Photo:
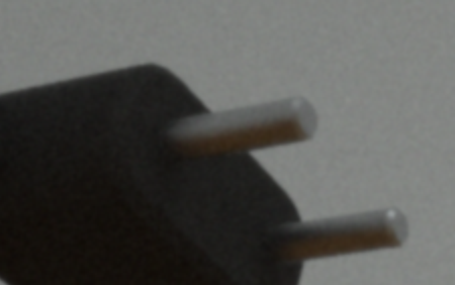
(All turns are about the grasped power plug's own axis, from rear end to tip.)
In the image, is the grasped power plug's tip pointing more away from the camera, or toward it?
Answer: Toward

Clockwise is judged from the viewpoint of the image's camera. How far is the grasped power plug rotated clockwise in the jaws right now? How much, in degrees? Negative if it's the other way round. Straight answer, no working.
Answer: +5

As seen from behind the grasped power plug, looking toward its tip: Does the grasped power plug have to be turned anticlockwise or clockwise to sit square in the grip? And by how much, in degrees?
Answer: Clockwise, 5 degrees
